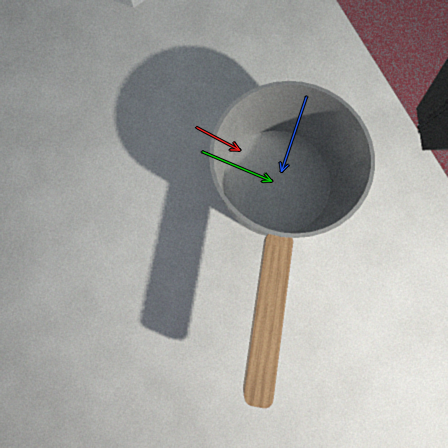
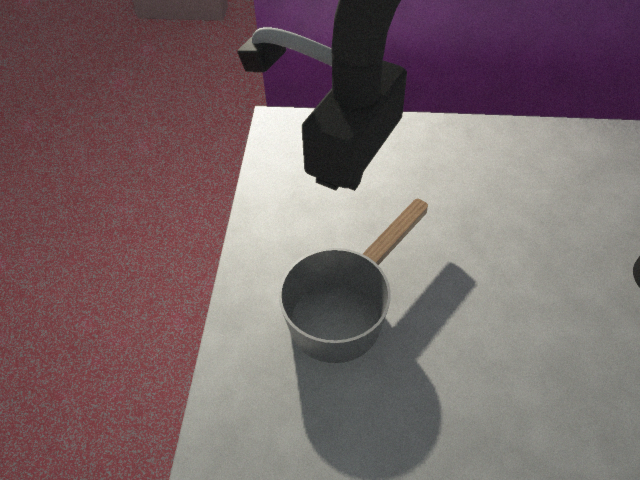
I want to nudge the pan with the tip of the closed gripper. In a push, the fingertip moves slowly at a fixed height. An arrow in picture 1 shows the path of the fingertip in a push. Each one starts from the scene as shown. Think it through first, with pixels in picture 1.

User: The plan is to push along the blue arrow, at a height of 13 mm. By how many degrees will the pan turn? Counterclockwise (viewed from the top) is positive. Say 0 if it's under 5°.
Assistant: Center of mass: (280, 180)
Path: (306, 96) to (281, 171)
Looking along the push, its line passes 1 mm right of the center of mass.
That leaves almost no lever to turn it.
Answer: 0

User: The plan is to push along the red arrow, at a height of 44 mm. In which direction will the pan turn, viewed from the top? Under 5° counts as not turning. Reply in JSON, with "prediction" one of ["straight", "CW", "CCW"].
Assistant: Center of mass: (280, 180)
Path: (196, 127) to (239, 150)
Looking along the push, its line passes 1 mm left of the center of mass.
That leaves almost no lever to turn it.
Answer: {"prediction": "straight"}
